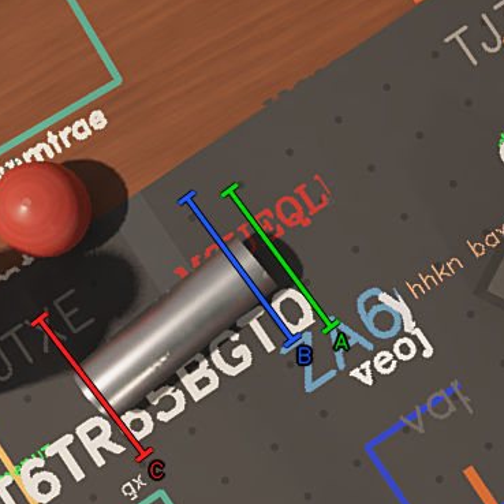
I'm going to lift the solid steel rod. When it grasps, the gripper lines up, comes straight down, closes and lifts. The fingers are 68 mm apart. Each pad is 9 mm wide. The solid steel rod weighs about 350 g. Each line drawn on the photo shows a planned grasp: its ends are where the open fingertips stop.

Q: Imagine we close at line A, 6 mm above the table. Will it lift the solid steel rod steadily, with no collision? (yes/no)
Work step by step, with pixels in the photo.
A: Open fingertips: (229, 190) and (330, 326)
Way in: clear.
Between the pads: nothing. They close 3 mm to the side of it.
Answer: no
